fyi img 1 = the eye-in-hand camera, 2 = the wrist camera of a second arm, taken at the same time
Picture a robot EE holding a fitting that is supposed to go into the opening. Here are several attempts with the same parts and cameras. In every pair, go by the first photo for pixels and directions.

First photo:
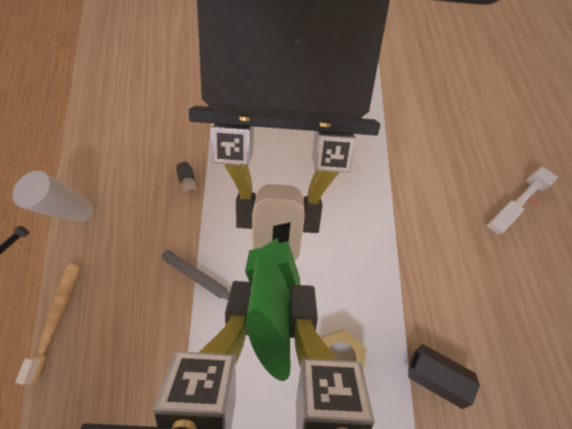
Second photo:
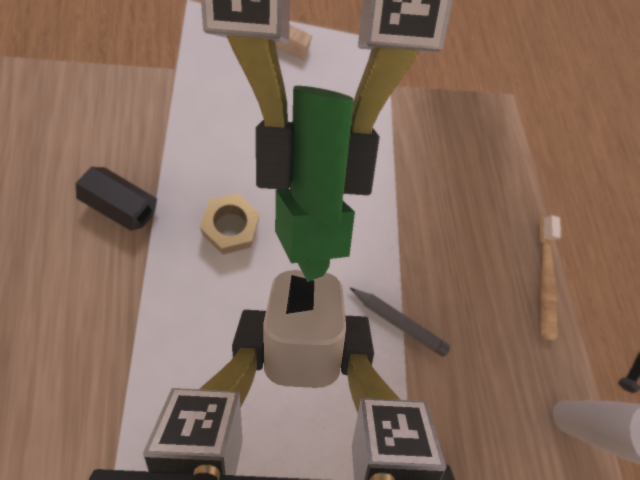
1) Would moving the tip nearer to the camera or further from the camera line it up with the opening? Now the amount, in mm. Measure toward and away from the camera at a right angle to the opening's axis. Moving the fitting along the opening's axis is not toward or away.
0.6 mm nearer
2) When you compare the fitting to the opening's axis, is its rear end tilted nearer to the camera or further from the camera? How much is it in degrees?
0 deg
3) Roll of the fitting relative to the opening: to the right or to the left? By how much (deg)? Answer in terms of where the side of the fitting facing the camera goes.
19 deg left
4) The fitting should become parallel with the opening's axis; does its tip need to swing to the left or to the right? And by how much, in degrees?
0 deg
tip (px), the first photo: (275, 253)
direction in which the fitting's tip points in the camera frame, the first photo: [0.01, -0.47, 0.88]

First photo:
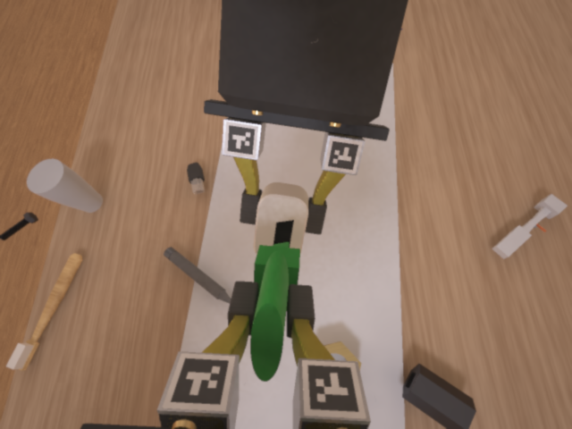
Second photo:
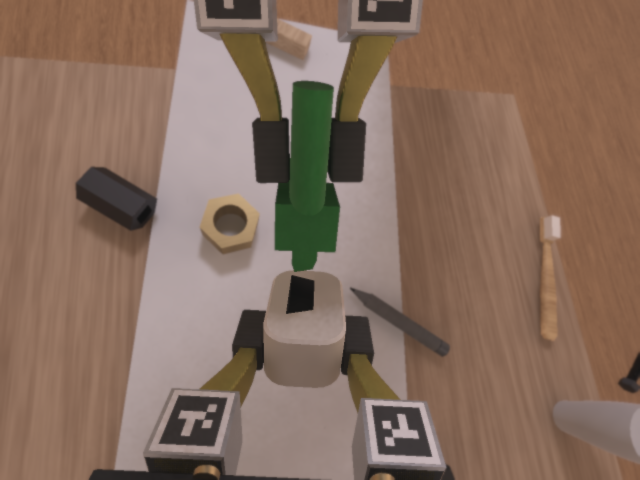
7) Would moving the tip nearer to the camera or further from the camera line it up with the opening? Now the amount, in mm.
3.4 mm nearer
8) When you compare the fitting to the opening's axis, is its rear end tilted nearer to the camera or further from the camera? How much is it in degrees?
0 deg
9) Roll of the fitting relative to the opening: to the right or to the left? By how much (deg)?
4 deg left
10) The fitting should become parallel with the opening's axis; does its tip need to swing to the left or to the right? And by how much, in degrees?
0 deg
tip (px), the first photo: (280, 255)
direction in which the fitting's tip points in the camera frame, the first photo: [0.07, -0.42, 0.90]

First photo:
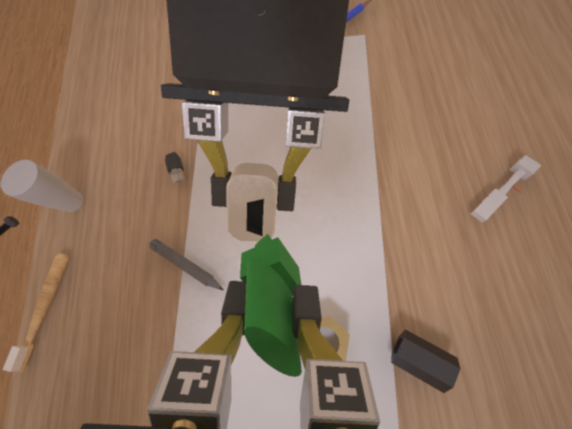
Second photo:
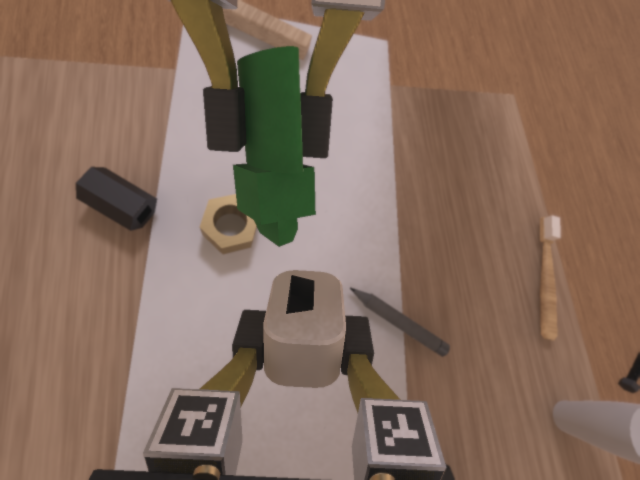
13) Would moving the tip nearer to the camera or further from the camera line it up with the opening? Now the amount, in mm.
4.6 mm nearer
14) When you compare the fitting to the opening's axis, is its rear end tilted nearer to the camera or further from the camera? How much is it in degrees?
7 deg further
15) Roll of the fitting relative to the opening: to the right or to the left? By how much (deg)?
31 deg left
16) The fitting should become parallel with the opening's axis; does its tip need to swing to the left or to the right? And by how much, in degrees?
6 deg right
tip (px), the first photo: (270, 247)
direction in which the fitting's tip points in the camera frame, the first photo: [-0.07, -0.58, 0.81]

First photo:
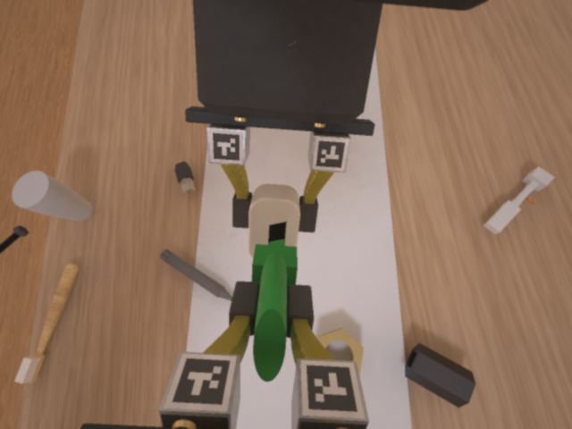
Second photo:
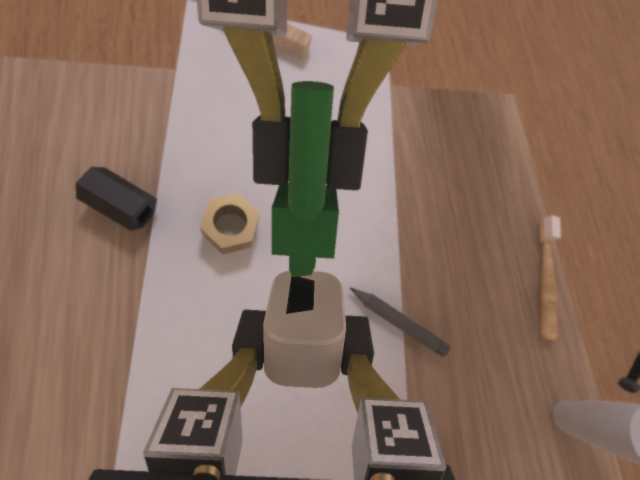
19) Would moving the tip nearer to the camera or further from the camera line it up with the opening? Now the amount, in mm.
0.0 mm
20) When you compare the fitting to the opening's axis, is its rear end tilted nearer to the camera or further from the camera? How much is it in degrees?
0 deg
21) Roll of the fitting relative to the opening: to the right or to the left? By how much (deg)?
0 deg
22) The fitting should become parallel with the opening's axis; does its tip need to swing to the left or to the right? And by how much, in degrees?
0 deg
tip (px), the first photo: (275, 253)
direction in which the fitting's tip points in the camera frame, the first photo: [0.01, -0.47, 0.88]

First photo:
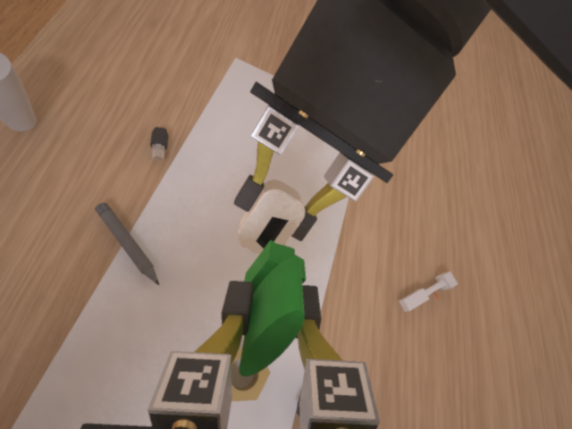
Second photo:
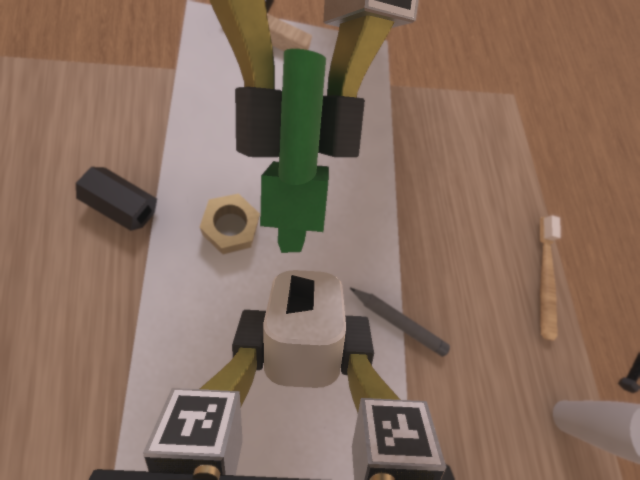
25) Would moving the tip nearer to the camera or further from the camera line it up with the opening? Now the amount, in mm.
3.5 mm nearer
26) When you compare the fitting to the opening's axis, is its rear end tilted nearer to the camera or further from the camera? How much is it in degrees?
3 deg further
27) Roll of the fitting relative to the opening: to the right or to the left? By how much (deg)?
2 deg right
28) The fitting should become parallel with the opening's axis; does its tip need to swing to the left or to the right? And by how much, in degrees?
3 deg left
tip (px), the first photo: (275, 255)
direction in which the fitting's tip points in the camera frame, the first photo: [0.00, -0.43, 0.90]

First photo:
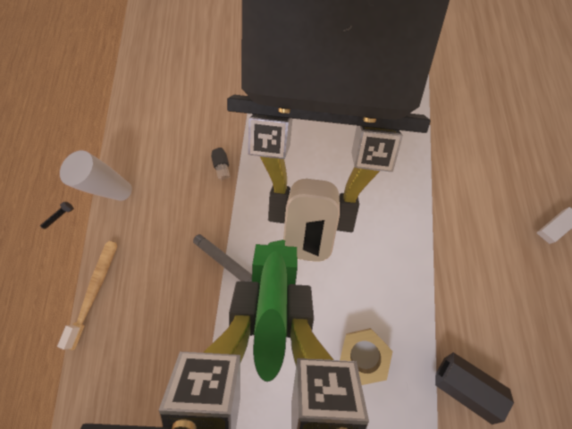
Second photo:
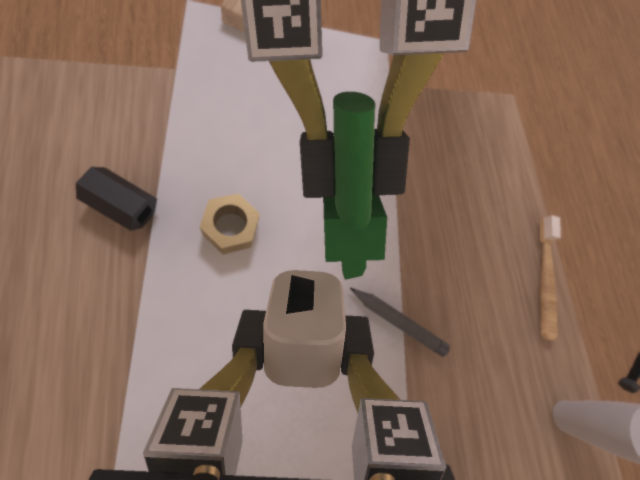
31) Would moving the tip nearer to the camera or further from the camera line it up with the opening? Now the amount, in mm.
6.2 mm nearer
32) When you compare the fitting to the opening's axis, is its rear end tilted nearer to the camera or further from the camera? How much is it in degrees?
3 deg nearer
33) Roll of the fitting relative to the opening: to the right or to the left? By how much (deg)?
1 deg left
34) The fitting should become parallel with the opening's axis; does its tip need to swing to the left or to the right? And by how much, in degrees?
6 deg right
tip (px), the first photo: (275, 253)
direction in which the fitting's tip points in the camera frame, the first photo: [0.01, -0.47, 0.88]
